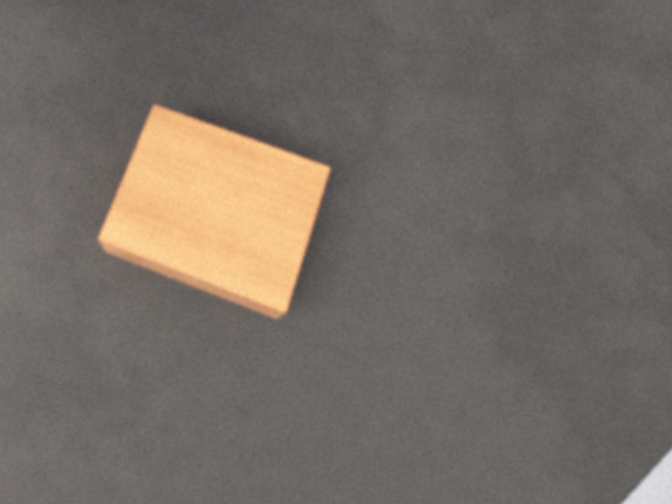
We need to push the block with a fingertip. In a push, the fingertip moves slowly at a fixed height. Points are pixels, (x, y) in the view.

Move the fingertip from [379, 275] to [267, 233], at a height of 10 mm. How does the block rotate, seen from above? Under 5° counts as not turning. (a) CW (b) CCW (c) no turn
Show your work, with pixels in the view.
In the view, it goes mostly left.
The center of mass is at [214, 210].
The push's line passes through the center of mass.
Pushing left, through the center of mass, slides it with almost no turn.
Answer: c
